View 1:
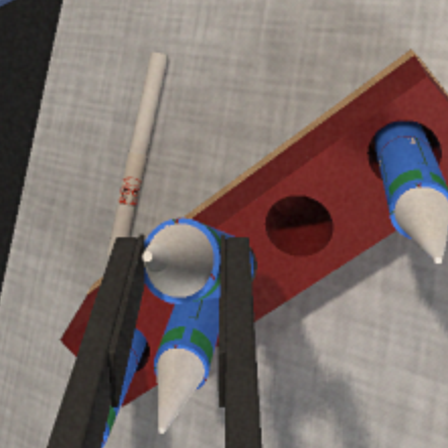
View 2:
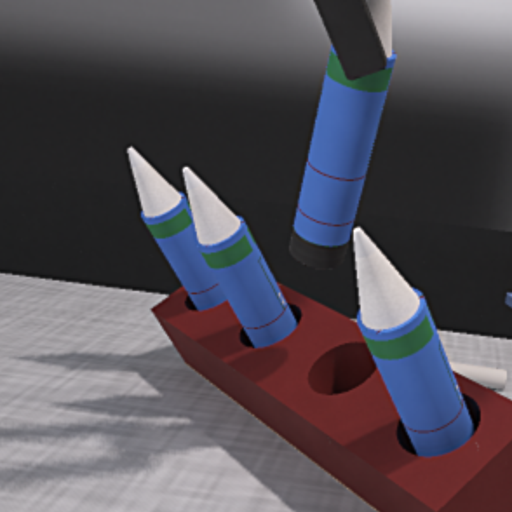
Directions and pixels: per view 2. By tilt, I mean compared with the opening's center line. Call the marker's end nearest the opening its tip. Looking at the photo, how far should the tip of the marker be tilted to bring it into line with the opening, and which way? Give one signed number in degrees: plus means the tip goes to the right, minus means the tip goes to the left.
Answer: 32°
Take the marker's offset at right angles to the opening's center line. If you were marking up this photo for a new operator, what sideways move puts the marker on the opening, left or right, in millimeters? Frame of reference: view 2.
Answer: Left, 8 mm
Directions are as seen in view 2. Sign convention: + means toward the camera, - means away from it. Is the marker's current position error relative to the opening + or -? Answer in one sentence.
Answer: The error is -.
